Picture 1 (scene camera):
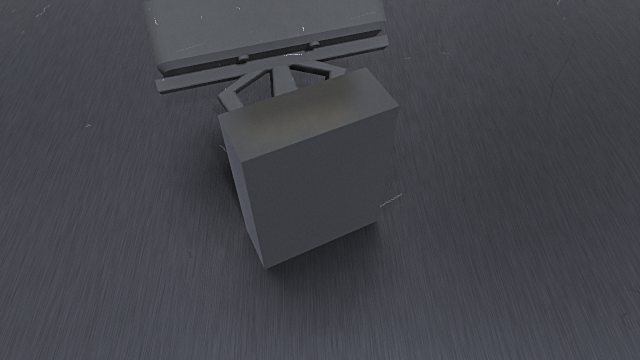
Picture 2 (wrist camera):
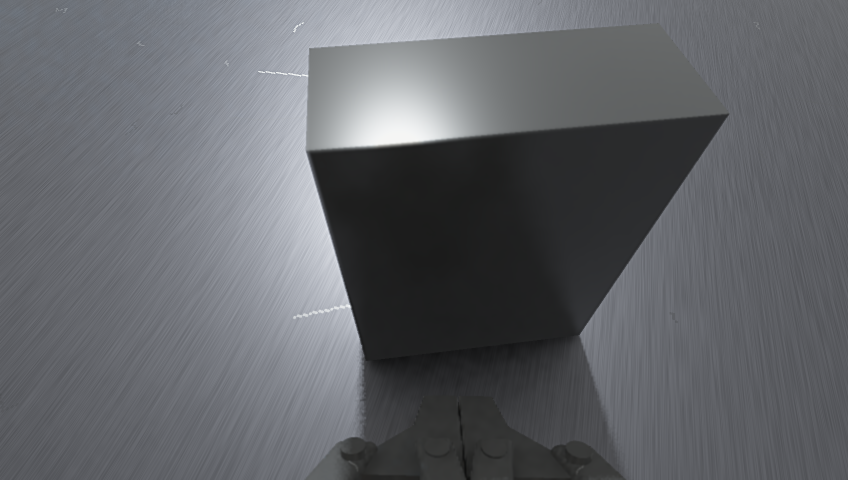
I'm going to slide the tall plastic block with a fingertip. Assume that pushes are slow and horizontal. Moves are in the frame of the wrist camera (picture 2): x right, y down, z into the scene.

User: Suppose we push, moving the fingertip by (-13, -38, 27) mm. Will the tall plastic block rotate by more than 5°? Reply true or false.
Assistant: true
